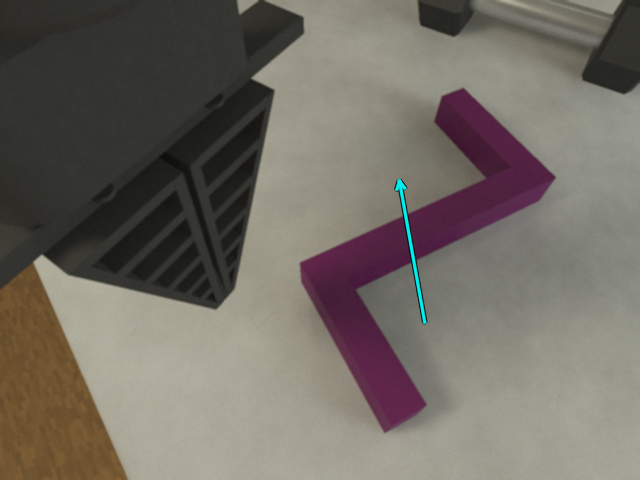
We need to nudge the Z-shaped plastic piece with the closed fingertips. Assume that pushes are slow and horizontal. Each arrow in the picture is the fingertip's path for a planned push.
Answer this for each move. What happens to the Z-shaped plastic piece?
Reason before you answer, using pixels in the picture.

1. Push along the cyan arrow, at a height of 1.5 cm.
Center of mass: (431, 228)
Path: (424, 322) to (399, 180)
Looking along the push, its line passes 1.5 cm left of the center of mass.
Pushing on the left turns it clockwise.
Answer: It slides, and turns clockwise by about 20° (seen from above).
